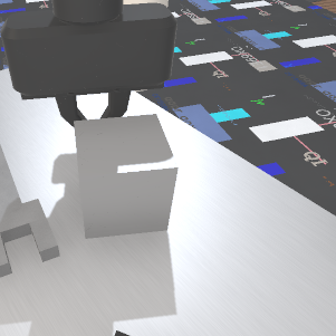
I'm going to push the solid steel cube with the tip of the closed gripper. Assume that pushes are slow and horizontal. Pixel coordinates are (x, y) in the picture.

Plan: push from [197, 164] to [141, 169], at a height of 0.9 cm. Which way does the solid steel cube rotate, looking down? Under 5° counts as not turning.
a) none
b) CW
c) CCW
c
